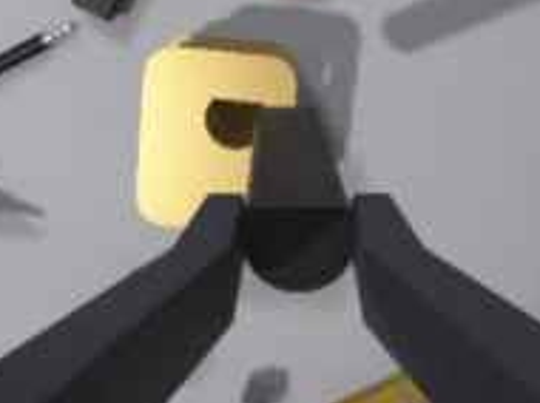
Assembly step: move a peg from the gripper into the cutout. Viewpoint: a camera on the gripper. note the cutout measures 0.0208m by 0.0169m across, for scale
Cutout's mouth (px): [235, 119]
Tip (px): [288, 124]
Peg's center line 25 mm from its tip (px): [290, 143]
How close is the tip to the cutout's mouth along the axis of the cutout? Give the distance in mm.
Can't tell exactly from nearly end-on: roughly 32 to 59 mm. A look from the side would settle it.
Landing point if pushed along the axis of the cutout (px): [289, 101]
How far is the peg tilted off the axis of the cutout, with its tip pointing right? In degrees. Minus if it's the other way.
-1
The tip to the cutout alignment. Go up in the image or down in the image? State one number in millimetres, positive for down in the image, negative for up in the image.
6
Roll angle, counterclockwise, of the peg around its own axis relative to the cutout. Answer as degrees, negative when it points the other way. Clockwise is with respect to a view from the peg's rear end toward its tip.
6
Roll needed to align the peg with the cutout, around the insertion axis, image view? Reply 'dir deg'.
cw 6
